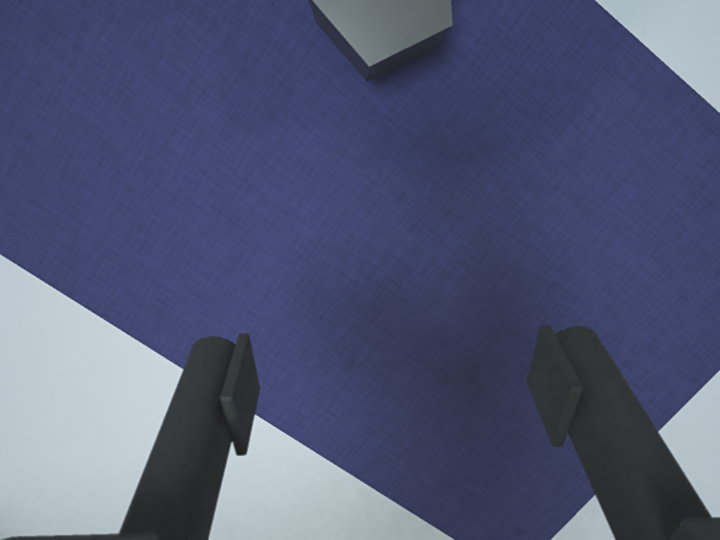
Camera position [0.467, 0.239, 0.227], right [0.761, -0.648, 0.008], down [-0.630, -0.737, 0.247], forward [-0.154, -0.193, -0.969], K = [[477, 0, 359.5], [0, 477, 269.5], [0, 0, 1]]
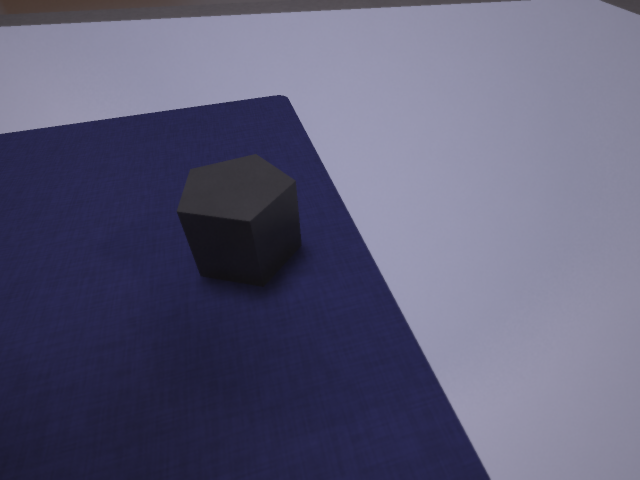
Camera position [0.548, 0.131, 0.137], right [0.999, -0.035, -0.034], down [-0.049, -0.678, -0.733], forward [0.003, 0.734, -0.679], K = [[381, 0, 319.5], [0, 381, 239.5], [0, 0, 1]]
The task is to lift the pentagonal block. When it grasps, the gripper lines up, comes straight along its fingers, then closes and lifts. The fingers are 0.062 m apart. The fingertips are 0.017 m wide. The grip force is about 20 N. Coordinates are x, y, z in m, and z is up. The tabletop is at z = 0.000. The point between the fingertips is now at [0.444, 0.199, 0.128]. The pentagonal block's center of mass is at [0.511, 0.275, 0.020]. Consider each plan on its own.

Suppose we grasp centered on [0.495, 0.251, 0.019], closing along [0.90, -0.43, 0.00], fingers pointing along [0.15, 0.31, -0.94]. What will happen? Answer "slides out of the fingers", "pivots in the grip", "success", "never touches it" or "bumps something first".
slides out of the fingers

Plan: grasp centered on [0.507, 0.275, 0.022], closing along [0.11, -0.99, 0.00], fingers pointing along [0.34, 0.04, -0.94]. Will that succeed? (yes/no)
yes

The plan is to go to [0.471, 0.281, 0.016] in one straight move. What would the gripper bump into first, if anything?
The pentagonal block

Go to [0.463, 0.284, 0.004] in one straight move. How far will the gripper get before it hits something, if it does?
About 0.130 m

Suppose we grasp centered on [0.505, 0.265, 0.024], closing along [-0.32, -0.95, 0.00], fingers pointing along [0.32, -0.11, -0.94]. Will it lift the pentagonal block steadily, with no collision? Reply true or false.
false

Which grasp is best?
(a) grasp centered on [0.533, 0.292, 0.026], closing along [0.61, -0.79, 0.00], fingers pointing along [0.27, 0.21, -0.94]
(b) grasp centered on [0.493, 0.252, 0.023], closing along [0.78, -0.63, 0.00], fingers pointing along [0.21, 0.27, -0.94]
(a)

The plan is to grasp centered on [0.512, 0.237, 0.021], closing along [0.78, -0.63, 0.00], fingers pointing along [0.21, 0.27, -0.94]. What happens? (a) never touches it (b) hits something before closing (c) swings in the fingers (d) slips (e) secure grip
b

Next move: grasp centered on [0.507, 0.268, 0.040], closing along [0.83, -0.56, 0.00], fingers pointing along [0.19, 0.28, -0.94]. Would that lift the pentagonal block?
No

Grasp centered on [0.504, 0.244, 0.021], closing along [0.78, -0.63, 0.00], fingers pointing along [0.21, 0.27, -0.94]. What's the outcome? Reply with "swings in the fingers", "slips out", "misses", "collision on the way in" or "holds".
slips out

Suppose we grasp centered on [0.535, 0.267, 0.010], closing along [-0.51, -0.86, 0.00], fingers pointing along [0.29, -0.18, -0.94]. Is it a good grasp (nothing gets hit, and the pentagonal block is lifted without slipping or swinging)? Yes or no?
Yes
